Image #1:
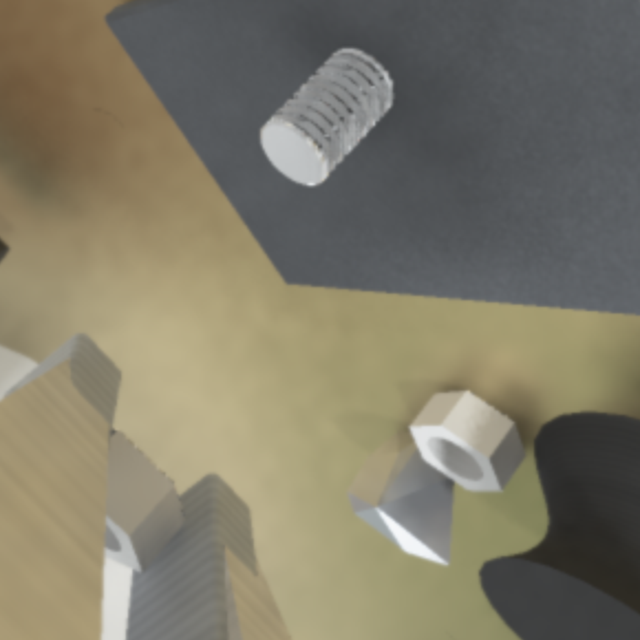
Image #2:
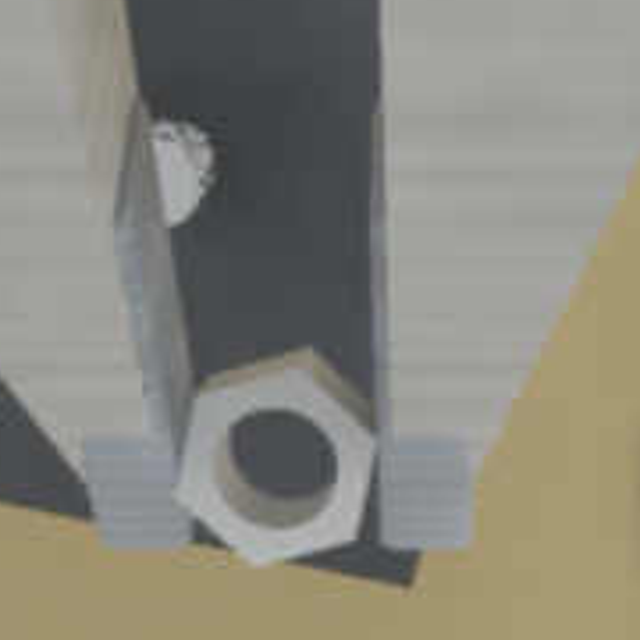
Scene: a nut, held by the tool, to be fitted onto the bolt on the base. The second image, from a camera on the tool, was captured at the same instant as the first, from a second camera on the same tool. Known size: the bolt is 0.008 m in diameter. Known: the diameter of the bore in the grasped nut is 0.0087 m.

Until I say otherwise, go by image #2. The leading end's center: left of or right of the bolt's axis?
right
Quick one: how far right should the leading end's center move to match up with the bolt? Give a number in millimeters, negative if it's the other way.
-13.4
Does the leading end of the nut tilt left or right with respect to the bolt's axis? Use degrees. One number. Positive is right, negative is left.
3
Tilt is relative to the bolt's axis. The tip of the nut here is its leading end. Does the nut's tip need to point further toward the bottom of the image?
No
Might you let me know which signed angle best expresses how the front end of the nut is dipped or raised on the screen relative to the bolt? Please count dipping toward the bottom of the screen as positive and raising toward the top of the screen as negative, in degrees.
+4°
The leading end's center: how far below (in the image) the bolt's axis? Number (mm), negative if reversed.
13.6
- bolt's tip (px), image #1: [291, 155]
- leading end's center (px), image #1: [134, 469]
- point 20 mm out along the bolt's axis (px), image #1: [155, 298]
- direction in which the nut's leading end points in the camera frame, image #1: [0.64, -0.63, 0.44]
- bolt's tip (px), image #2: [154, 185]
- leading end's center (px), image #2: [288, 443]
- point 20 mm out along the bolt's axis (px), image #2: [114, 234]
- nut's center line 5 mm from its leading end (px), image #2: [279, 462]
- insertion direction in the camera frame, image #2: [0.00, -0.32, 0.95]
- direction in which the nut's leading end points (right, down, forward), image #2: [0.05, -0.25, 0.97]
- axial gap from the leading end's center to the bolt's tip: 28.9 mm
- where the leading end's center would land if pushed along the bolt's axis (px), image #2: [311, 336]
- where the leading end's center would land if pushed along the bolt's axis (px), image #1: [305, 274]
